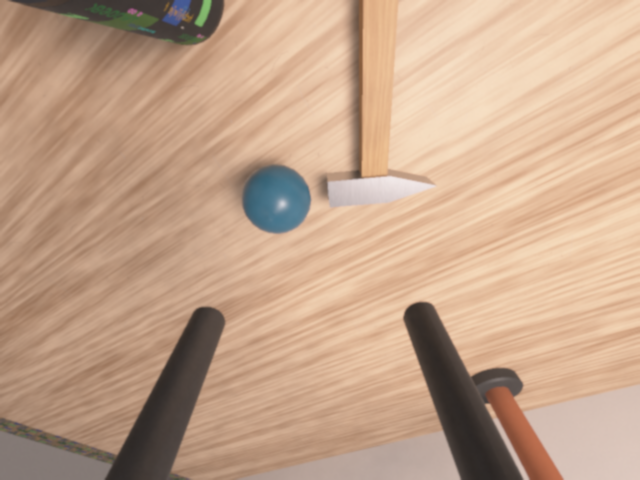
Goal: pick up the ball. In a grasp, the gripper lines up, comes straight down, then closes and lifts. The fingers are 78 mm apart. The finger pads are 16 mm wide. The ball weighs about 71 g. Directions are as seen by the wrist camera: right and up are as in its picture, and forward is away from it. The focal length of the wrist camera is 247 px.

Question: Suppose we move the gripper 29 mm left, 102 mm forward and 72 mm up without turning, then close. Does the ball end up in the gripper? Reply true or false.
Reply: true

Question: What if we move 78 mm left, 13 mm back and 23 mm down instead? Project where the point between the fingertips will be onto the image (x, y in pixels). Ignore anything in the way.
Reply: (111, 385)

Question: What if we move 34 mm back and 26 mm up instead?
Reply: (311, 262)

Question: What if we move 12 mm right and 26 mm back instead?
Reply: (349, 340)

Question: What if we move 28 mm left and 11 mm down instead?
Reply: (249, 341)

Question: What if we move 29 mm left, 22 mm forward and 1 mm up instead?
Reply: (259, 300)

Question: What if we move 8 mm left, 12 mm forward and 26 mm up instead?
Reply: (299, 254)

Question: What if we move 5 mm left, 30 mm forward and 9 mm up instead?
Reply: (306, 283)

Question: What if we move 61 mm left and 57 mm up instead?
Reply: (174, 185)
